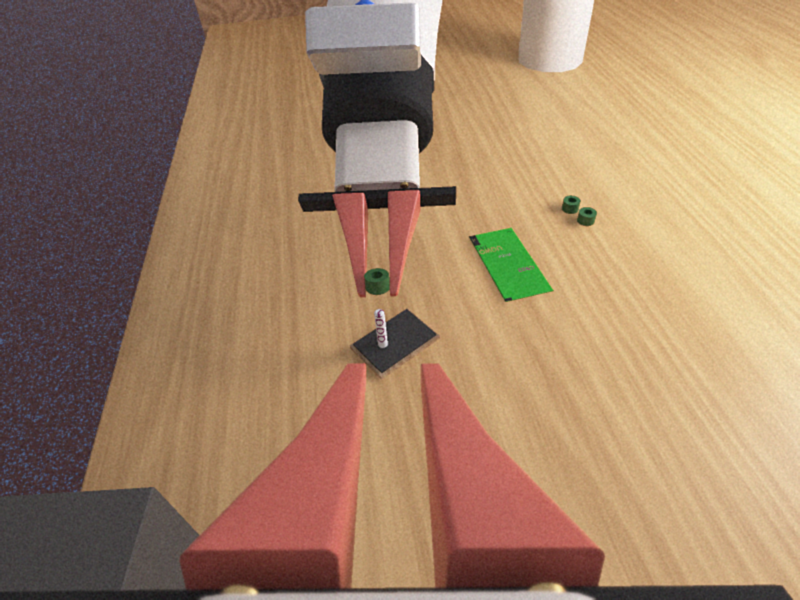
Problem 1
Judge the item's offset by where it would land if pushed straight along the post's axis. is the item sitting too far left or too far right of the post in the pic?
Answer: too far right
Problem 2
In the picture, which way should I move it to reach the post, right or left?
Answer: left
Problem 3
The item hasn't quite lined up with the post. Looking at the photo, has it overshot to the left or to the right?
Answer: It has overshot to the right.
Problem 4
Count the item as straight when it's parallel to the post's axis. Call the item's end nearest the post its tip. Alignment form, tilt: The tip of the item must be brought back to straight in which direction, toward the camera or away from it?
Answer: The tip must be brought back 9° away from the camera.
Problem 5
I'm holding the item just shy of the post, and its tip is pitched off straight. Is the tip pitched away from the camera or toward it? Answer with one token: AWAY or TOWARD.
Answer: TOWARD
